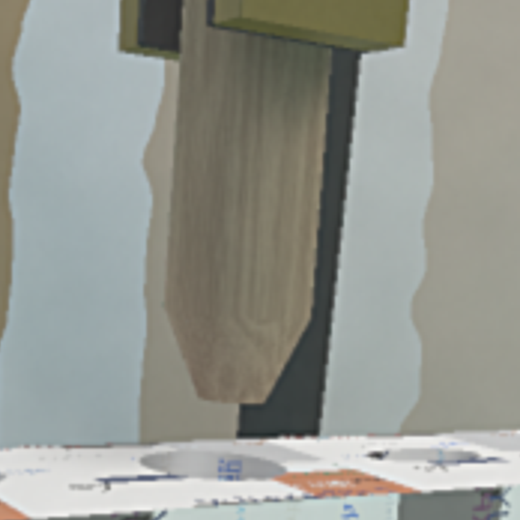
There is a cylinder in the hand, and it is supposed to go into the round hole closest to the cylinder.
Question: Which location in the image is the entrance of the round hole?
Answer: (213, 465)
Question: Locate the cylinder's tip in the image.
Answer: (231, 399)
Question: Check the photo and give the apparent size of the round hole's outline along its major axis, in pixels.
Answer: 149
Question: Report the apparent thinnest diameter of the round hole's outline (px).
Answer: 28
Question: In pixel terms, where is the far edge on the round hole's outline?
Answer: (214, 452)
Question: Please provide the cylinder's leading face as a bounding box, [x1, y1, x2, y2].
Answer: [197, 394, 264, 404]
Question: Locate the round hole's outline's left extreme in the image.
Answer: (139, 460)
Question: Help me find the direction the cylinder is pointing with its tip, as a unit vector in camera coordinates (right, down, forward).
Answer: [-0.08, 0.99, 0.09]
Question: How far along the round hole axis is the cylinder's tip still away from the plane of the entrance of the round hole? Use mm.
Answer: 9.2 mm
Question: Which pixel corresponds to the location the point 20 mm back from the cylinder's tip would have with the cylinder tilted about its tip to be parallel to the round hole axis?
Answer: (241, 253)
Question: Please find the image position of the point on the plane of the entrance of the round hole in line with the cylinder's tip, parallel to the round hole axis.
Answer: (226, 464)
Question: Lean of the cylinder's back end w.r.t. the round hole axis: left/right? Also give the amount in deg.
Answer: 0 degrees
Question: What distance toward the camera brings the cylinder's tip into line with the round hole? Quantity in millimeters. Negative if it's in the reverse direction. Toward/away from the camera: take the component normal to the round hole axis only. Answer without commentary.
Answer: 0.9
